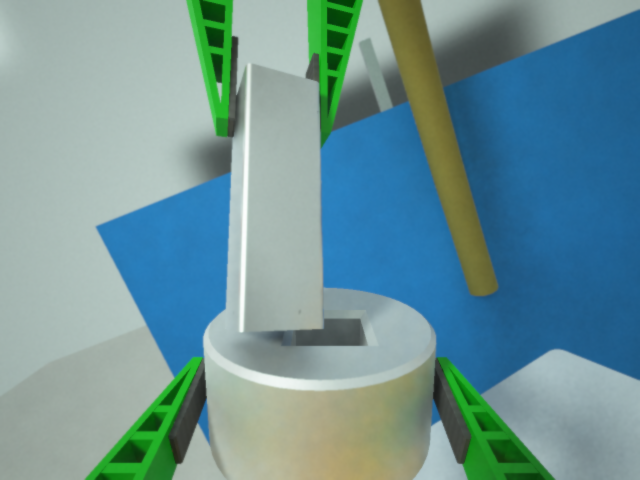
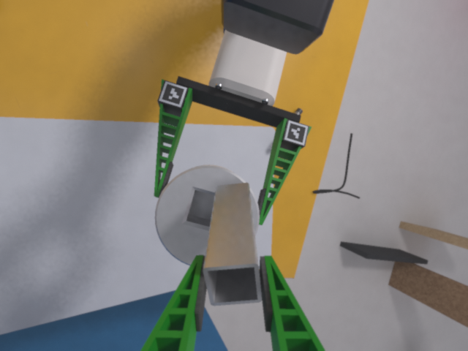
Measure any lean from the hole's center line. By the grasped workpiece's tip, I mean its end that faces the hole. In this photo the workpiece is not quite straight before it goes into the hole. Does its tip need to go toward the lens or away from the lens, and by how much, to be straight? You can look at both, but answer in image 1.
Away from the lens, 21°
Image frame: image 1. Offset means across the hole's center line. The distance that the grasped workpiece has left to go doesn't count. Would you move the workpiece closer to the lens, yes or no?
No
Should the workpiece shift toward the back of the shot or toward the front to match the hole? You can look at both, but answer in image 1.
Toward the back
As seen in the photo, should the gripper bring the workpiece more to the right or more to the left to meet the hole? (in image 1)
It should bring it more to the right.
